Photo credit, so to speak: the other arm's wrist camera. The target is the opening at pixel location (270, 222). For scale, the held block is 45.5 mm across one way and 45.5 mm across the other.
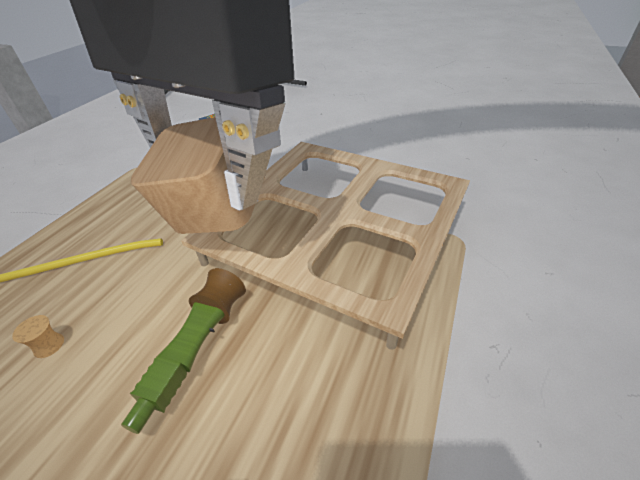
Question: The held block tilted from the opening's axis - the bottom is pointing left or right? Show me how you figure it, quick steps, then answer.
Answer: Bottom at [221, 200]
30 mm back along its center line: [190, 157]
If it were straight, that would be at [207, 150]
The difference has a component of 17.2 px left
At about 2.16 px/mm, that's 17.2 / 2.16 = 8.0 mm
Its tail end leans asin(8.0 / 30) = 15° that way, so its bottom points right
So: Right
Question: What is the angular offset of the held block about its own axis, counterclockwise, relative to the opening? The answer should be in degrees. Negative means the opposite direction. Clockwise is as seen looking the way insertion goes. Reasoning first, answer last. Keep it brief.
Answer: Across its bottom, its midline runs from [187, 203] to [257, 197]
Matched to the opening, that would run from [193, 194] to [252, 207]
So it's rolled about 18° counterclockwise
So: 18
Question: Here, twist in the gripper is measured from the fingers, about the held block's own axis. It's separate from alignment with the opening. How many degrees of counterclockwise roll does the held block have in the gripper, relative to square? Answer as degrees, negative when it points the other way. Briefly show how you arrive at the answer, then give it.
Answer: Across its bottom, its midline runs from [187, 203] to [257, 197]
Square in the fingers, that would run from [198, 189] to [247, 212]
So it's rolled about 29° counterclockwise
So: 29
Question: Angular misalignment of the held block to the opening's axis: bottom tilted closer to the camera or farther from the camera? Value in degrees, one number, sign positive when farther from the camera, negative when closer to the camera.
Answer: 4
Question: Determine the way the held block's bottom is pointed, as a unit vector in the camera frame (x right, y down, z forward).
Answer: [0.27, 0.61, 0.75]
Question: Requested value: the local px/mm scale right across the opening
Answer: 1.7
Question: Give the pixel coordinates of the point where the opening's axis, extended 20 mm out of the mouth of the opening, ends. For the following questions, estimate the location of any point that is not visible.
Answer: [265, 194]
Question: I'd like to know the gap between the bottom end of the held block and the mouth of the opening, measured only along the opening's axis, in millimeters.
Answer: 21.3 mm
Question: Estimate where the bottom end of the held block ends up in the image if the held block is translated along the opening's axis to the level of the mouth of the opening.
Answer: [229, 230]
